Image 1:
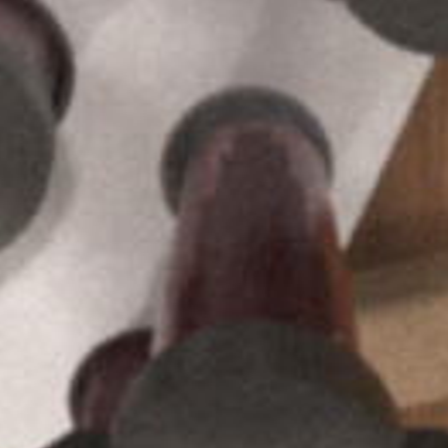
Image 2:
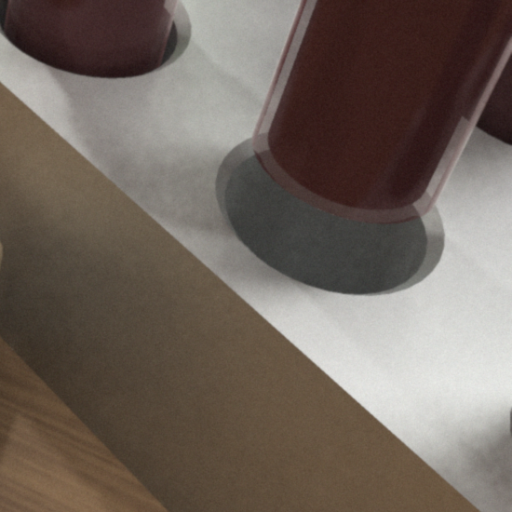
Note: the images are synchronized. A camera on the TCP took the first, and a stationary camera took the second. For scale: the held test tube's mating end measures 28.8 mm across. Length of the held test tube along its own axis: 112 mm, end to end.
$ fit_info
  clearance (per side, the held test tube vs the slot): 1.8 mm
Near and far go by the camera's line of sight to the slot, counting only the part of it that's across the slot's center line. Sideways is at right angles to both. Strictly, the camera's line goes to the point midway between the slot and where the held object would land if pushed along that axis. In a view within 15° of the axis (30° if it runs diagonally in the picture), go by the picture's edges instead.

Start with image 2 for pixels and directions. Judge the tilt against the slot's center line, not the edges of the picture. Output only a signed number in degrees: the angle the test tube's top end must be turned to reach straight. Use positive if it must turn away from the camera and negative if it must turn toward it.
-6
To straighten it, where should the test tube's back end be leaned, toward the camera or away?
It should be leaned toward the camera.
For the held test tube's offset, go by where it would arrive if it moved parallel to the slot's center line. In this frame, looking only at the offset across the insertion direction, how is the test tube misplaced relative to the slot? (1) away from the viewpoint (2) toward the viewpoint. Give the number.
2
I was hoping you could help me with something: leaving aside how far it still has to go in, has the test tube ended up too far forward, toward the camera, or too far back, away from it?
forward
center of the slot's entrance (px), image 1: [247, 172]
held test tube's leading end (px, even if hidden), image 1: [256, 188]
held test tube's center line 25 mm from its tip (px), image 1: [256, 231]
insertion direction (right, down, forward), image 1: [-0.12, -0.38, 0.92]
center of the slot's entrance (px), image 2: [330, 207]
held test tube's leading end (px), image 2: [343, 167]
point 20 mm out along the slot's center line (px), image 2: [374, 108]
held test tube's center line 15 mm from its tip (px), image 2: [379, 83]
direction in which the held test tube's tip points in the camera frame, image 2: [-0.18, 0.74, 0.64]
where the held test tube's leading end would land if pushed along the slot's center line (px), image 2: [324, 208]
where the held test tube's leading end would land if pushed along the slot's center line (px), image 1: [251, 175]
